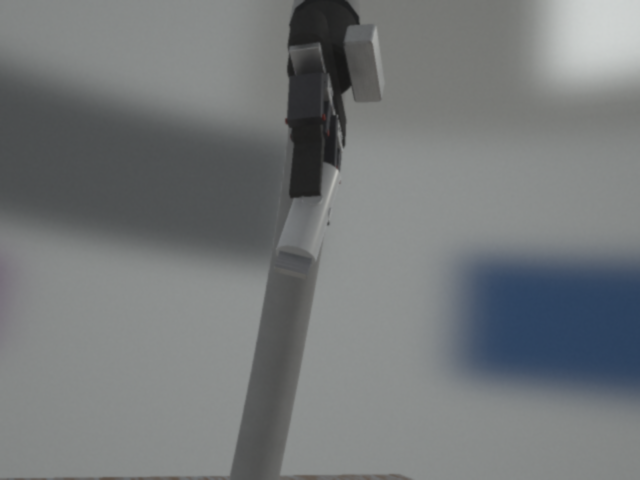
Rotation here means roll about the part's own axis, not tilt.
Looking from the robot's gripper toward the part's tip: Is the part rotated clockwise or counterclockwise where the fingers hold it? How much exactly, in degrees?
14° counterclockwise

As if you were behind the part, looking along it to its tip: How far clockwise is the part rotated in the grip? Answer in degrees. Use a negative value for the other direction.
-14

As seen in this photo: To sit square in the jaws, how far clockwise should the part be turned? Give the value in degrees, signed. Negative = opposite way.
-14
